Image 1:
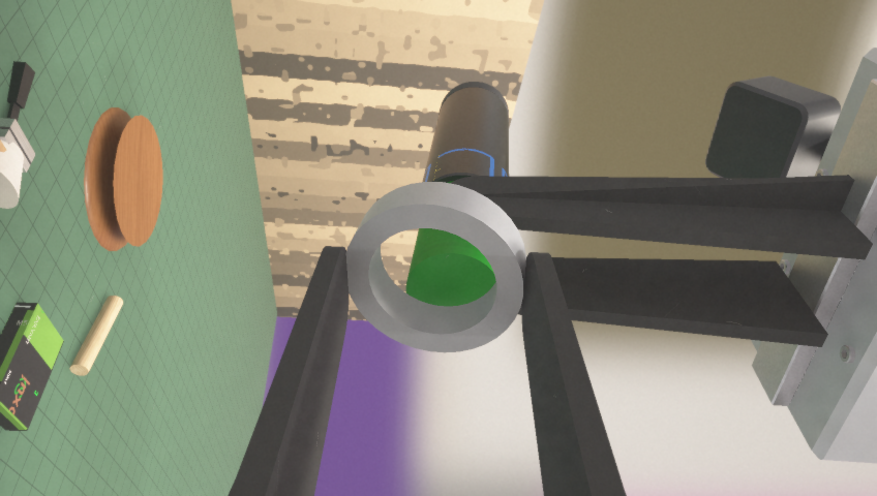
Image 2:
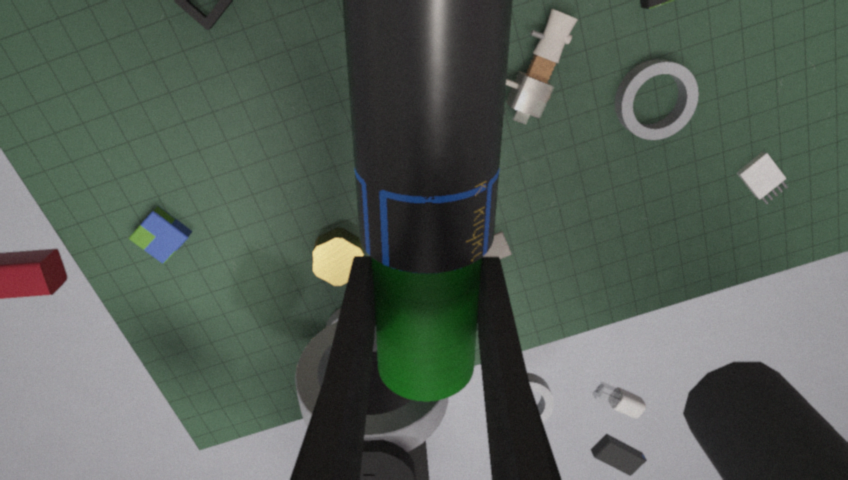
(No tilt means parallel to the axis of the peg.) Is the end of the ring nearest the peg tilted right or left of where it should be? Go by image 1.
right
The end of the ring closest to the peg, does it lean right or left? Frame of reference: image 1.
It leans right.
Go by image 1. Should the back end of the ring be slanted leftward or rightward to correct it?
It should be slanted rightward.
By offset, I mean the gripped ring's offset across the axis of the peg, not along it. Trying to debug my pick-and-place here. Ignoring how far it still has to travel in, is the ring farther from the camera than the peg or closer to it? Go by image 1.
Closer
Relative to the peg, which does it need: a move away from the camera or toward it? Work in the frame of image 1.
away
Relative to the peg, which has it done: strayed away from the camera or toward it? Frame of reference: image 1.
toward
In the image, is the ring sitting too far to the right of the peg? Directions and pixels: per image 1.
No
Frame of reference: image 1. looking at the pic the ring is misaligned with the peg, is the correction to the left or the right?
to the right
